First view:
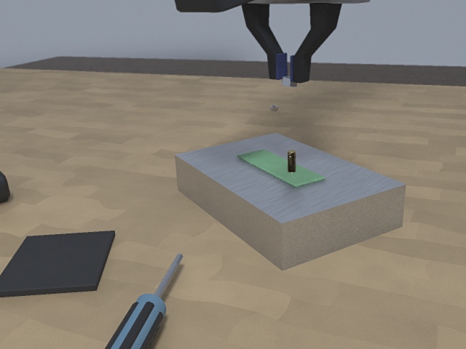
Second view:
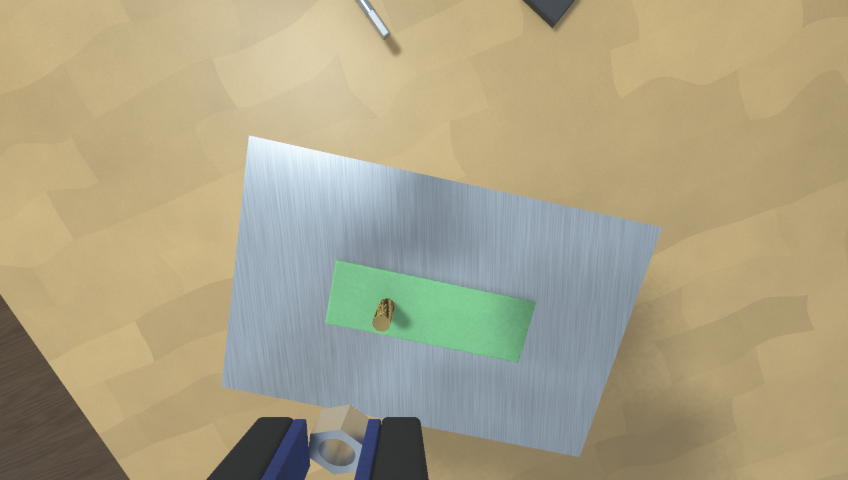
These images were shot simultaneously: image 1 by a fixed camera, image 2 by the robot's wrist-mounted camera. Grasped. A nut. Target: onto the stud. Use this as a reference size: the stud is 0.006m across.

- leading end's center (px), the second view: (347, 425)
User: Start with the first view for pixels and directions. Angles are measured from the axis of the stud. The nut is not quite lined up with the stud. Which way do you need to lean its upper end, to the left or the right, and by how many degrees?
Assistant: To the left, 11°
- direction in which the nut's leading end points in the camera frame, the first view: [-0.15, 0.93, 0.33]
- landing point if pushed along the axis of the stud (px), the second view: (382, 317)
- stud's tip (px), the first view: (291, 150)
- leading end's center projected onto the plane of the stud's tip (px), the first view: (288, 151)
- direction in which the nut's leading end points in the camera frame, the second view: [0.11, -0.34, 0.93]
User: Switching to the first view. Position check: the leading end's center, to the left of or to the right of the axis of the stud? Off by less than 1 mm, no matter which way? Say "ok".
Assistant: left
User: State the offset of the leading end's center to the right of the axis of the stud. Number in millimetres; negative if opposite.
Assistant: -1.8
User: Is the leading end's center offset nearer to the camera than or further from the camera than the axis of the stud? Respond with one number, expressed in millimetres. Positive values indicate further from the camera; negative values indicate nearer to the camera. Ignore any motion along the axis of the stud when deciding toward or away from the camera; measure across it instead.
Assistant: -1.3
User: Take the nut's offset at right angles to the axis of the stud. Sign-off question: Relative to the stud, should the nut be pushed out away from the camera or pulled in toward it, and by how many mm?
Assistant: Out away from the camera, 1.3 mm
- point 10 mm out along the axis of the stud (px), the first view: (291, 137)
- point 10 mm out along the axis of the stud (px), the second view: (376, 339)
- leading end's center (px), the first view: (288, 85)
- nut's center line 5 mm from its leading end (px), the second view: (337, 452)
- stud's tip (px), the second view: (381, 323)
